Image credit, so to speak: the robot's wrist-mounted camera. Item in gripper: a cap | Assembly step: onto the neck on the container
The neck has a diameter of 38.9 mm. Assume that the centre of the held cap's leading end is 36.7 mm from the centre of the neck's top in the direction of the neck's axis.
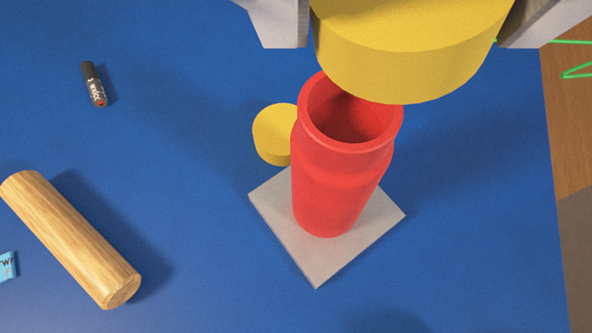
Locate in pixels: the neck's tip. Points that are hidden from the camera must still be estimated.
(350, 105)

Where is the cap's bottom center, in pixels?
(397, 33)

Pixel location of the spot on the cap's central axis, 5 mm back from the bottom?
(399, 19)

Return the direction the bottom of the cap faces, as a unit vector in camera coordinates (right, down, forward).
[0.15, 0.39, 0.91]

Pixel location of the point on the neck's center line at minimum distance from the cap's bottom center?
(370, 25)

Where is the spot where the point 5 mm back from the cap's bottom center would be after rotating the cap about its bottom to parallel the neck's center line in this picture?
(402, 18)

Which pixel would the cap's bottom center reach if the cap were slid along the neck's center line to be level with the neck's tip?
(369, 112)

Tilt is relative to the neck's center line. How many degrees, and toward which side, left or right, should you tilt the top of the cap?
8 degrees, right

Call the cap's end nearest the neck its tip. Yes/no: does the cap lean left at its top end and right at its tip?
yes

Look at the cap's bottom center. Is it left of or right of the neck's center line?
right

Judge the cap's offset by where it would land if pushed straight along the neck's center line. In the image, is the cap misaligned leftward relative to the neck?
No

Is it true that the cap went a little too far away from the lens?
No

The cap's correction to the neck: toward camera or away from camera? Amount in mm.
Away from camera, 0.9 mm.

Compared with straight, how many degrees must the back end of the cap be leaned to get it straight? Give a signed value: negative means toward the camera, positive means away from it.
+4°

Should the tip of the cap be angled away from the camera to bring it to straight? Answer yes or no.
no
